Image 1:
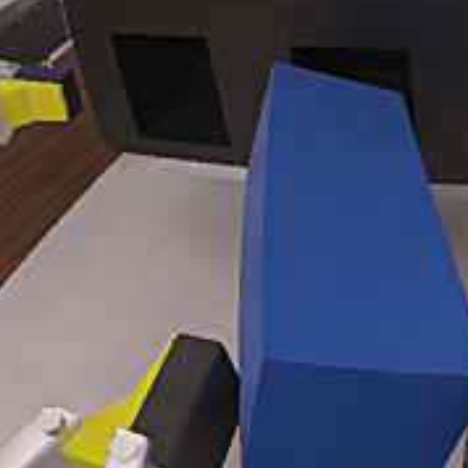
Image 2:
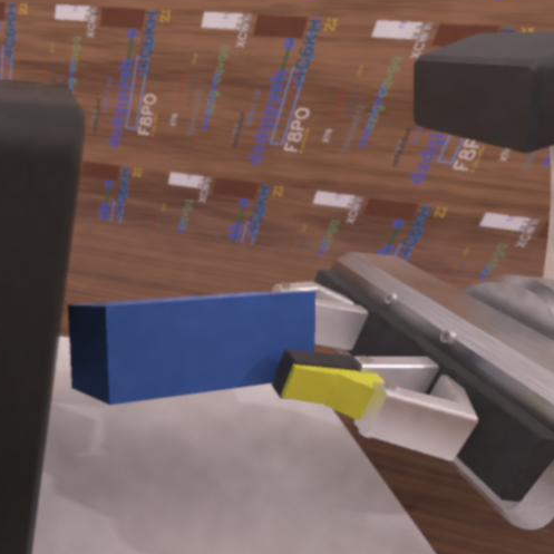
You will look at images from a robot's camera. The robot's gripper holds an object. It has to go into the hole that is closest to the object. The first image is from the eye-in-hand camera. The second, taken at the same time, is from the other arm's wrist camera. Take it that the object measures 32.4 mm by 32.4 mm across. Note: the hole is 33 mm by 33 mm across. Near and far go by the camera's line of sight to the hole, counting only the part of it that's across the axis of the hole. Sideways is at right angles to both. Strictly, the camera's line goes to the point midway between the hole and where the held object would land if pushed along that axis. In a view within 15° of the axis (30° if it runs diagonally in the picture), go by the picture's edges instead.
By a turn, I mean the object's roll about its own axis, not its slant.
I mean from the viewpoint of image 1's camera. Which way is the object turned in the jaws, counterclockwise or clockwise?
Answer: clockwise

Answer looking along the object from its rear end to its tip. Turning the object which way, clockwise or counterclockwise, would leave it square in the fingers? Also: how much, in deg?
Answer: counterclockwise, 23°

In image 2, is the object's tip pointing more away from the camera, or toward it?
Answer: toward

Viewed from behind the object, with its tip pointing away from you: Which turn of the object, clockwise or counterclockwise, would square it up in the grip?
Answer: counterclockwise

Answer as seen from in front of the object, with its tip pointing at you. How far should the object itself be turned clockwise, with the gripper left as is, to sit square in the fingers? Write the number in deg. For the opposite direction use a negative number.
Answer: 23
